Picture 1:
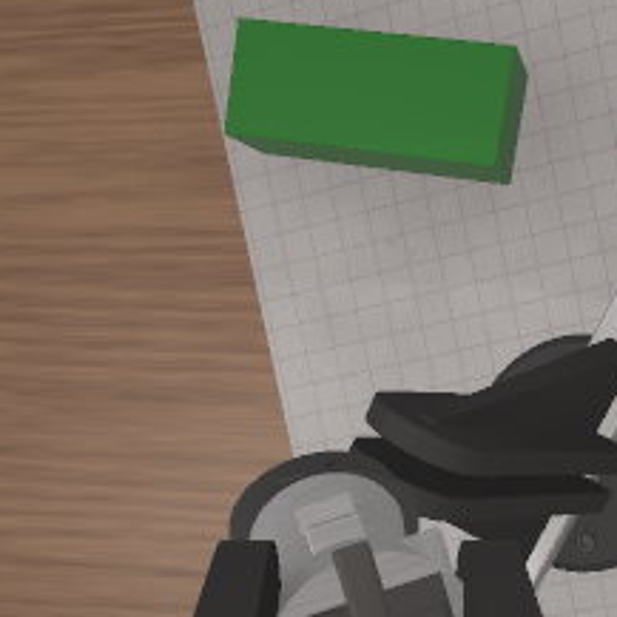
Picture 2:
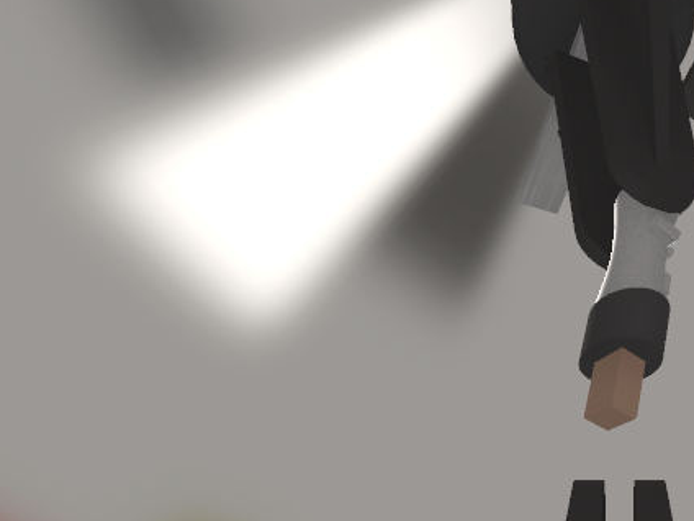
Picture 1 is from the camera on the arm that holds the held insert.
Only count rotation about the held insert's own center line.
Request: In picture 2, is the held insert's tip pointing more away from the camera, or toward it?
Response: toward
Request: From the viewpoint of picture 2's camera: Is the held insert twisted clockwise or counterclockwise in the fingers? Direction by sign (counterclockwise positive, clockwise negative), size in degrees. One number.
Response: -17
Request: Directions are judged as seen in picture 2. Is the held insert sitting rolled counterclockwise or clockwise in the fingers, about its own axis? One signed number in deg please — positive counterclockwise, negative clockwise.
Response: -17
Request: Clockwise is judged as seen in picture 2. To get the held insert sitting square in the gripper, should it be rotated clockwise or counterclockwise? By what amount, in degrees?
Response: 17 degrees counterclockwise
